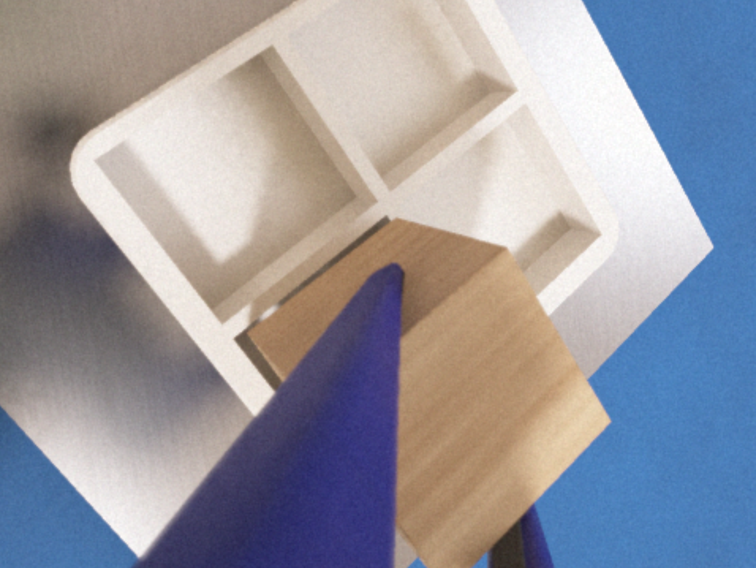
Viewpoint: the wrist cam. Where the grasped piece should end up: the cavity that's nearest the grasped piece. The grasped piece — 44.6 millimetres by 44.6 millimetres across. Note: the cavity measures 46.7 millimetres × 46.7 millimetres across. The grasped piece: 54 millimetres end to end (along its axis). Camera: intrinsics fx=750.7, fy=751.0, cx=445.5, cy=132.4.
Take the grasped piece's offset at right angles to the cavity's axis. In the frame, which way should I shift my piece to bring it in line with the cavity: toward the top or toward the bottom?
bottom
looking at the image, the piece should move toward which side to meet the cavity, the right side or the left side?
the left side
